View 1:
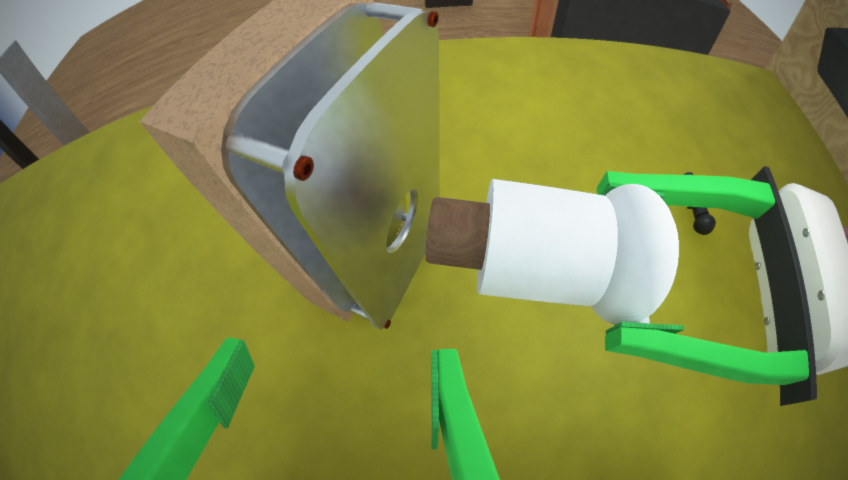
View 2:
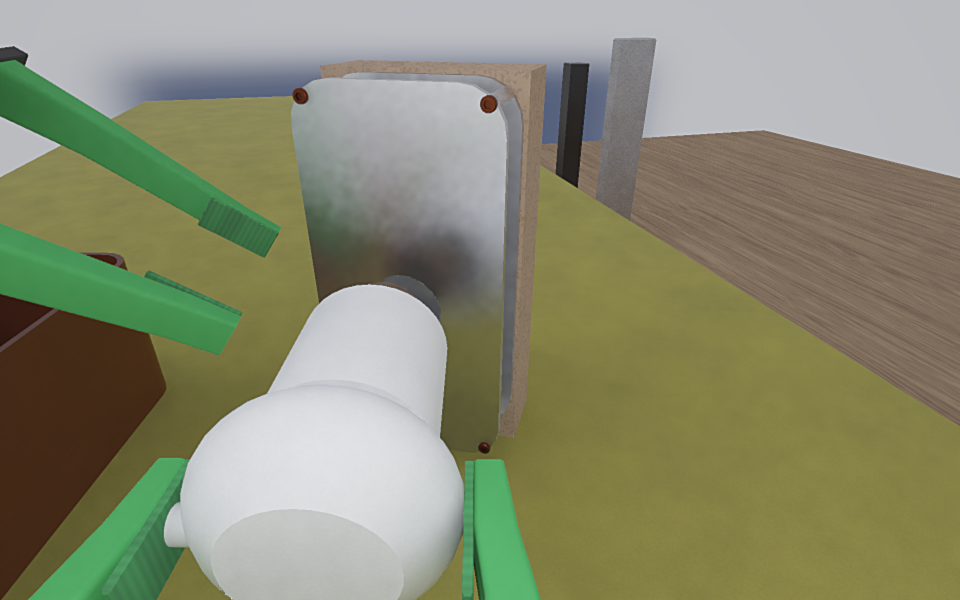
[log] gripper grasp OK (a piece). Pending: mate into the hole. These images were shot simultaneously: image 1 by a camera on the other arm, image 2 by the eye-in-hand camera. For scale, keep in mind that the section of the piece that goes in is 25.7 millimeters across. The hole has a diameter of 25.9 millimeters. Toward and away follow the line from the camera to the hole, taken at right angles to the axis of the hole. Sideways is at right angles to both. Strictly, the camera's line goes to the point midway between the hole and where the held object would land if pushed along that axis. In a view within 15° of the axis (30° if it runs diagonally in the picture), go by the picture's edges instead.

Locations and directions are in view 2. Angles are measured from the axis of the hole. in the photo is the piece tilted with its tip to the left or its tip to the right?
left
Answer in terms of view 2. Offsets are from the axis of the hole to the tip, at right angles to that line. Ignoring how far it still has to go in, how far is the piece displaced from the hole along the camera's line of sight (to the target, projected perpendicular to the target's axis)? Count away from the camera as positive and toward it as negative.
-3.2 mm
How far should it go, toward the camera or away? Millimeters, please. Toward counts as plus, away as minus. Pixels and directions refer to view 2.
-3.2 mm
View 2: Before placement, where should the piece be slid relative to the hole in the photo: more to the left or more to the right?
It should be slid more to the right.
